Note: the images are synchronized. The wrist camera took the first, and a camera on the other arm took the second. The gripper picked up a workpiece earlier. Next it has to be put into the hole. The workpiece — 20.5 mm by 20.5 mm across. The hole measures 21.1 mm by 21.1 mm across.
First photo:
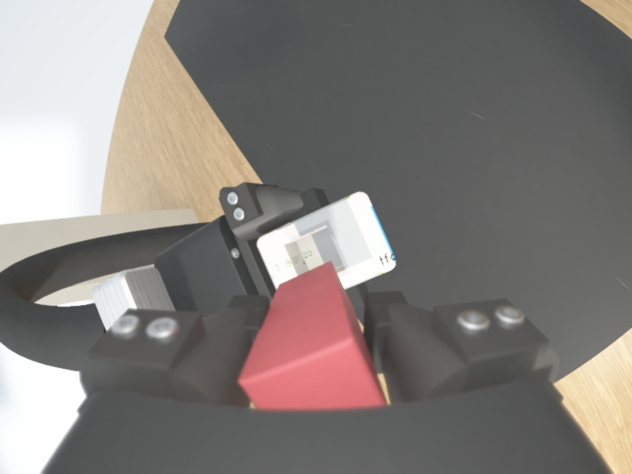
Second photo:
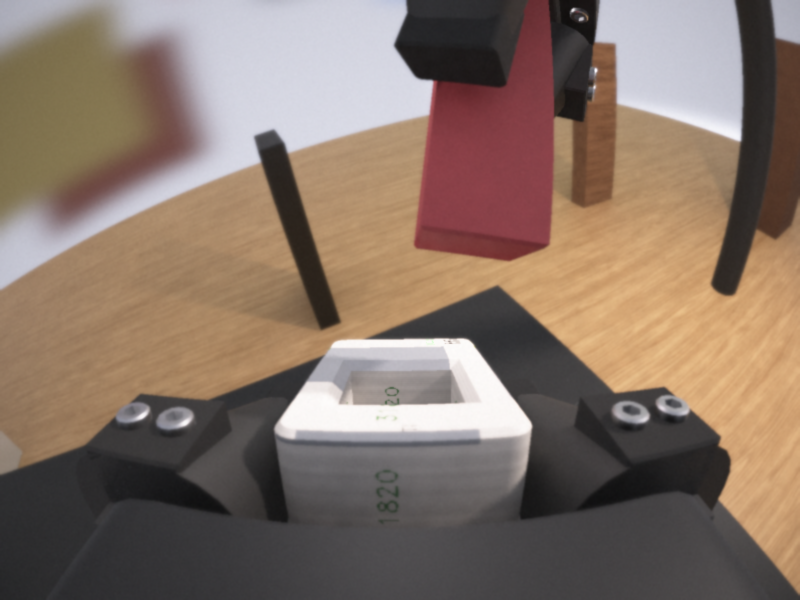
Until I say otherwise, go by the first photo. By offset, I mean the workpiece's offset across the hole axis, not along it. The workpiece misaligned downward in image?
Yes
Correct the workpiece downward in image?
No
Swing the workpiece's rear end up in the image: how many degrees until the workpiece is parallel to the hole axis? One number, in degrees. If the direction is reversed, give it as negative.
4
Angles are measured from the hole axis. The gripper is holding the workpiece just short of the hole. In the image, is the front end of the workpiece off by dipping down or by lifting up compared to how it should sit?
up
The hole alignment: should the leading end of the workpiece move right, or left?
Left
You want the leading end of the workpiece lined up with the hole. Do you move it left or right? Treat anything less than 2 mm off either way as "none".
Left
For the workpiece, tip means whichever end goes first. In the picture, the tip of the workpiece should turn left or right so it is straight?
right
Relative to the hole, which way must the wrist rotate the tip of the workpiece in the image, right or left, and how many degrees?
Right, 11 degrees
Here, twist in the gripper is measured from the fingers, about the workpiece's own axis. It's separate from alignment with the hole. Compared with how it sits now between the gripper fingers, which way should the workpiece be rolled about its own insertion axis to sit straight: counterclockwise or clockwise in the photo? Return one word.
clockwise
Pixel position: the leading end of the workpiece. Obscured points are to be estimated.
(317, 296)
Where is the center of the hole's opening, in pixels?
(313, 257)
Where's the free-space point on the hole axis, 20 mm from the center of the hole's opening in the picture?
(303, 263)
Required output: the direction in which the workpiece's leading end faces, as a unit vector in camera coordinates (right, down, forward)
[0.00, -0.11, 0.99]
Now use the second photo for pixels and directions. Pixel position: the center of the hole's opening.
(401, 378)
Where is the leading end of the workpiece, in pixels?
(473, 248)
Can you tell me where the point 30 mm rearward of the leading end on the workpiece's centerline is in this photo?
(485, 100)
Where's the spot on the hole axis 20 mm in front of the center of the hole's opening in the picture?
(399, 268)
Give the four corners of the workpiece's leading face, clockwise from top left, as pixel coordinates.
(423, 230), (544, 248), (509, 261), (416, 248)
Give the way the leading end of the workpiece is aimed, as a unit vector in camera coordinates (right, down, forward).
[-0.12, 0.99, -0.01]
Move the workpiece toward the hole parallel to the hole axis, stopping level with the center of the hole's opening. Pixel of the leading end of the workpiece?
(471, 376)
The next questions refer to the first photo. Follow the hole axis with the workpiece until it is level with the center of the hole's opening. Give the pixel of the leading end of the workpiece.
(326, 284)
